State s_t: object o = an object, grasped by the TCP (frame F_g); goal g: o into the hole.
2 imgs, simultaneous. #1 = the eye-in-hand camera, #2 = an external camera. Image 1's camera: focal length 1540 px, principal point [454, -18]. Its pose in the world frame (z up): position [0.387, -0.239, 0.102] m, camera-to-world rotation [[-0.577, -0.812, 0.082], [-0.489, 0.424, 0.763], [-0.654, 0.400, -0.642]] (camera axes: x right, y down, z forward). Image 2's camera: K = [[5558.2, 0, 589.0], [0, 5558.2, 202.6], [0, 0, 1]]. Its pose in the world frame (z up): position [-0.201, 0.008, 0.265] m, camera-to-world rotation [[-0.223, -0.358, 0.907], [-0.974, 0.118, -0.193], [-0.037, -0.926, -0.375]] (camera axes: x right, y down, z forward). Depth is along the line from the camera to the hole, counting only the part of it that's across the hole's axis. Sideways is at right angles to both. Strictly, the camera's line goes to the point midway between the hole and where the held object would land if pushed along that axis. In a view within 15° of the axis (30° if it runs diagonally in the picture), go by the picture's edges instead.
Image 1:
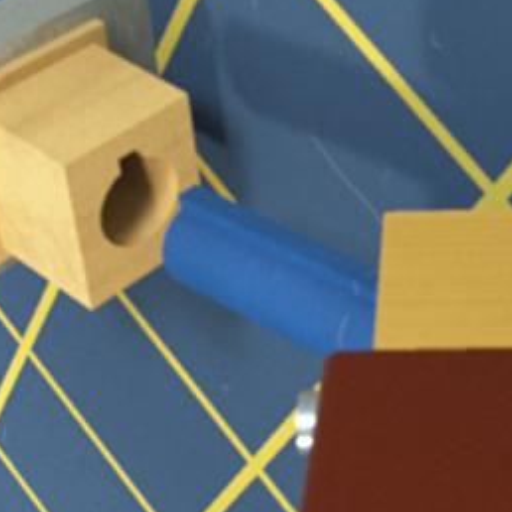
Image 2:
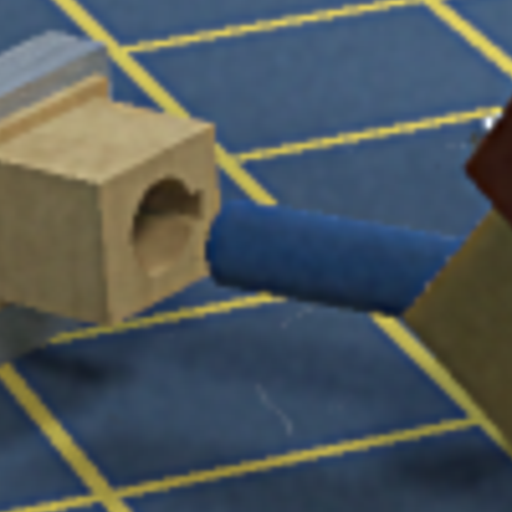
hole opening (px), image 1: [139, 201]
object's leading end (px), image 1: [194, 236]
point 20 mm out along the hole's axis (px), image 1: [253, 272]
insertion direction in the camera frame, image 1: [-0.76, -0.32, 0.57]
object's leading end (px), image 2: [226, 242]
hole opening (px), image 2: [162, 225]
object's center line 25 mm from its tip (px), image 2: [411, 275]
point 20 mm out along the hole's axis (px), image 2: [297, 257]
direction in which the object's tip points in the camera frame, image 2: [-0.88, -0.15, 0.46]
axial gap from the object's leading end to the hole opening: 9.7 mm
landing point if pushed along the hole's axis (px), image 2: [161, 226]
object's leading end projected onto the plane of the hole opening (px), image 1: [140, 203]
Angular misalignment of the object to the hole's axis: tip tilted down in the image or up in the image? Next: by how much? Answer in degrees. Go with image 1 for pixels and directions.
down, 3.5°
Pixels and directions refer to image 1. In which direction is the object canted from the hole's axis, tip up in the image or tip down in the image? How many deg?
down, 3.5°
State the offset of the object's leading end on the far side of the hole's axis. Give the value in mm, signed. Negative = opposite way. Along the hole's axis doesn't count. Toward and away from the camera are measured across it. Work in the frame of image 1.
0.3
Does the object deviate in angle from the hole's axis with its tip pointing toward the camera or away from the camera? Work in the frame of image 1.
away
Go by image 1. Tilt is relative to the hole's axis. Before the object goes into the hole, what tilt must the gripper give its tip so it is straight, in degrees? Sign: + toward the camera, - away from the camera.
+5.0°
